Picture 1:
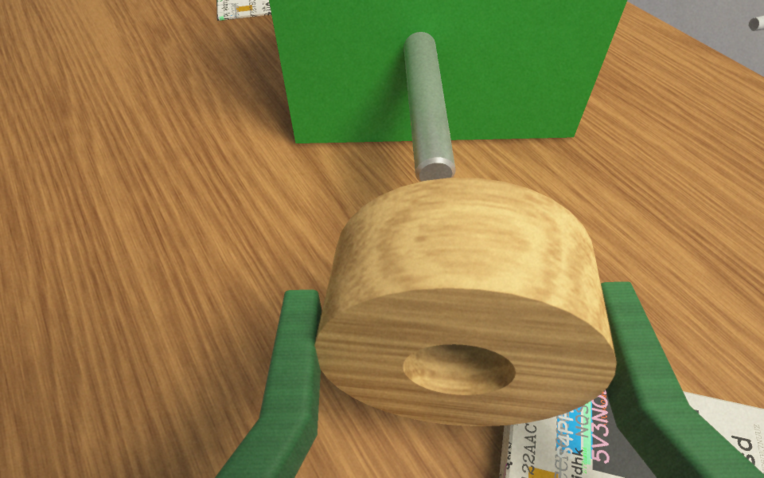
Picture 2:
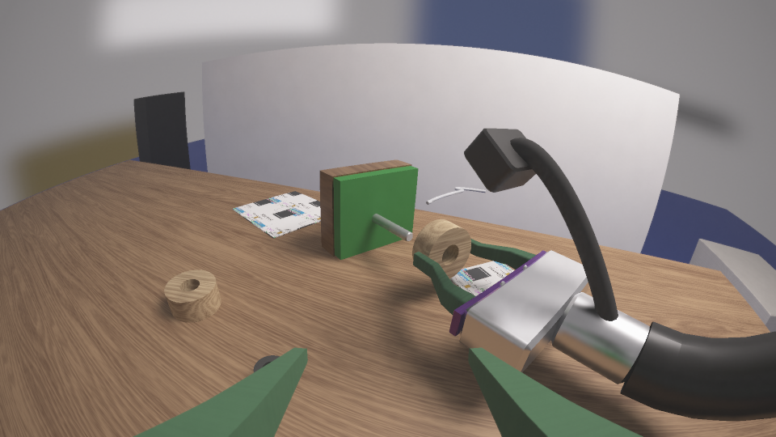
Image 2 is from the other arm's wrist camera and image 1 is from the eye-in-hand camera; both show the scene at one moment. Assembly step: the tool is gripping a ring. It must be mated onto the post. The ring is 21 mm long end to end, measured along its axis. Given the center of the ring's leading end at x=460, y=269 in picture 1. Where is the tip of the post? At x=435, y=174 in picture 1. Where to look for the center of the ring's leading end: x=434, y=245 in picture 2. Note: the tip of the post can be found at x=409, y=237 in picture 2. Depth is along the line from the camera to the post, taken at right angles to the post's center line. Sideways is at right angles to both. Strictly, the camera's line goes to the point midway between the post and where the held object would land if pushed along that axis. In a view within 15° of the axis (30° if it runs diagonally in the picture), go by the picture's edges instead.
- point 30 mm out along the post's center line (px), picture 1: x=449, y=281
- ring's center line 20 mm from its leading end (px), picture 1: x=458, y=363
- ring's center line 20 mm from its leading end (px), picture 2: x=449, y=254
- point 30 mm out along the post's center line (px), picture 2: x=432, y=250
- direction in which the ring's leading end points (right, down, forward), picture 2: [-0.52, -0.32, 0.79]
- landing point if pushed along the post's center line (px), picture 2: x=411, y=232
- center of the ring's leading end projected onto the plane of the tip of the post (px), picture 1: x=444, y=160
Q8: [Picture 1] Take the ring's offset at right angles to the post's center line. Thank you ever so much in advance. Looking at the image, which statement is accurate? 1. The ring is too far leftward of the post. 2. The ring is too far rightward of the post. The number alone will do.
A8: 2
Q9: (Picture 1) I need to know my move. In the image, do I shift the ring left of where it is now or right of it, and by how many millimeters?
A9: Left of it, 2.4 mm
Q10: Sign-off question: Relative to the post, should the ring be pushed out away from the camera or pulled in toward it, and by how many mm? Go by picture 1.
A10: Out away from the camera, 4.3 mm
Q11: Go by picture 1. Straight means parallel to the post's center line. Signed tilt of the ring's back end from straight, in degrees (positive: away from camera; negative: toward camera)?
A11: -4°
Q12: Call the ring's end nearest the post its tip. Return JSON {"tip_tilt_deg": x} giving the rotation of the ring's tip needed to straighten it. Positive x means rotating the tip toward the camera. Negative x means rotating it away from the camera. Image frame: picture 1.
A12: {"tip_tilt_deg": 4}
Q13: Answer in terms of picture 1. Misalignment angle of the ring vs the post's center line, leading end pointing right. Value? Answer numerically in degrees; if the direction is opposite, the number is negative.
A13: 7
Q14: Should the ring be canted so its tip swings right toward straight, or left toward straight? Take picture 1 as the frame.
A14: Left
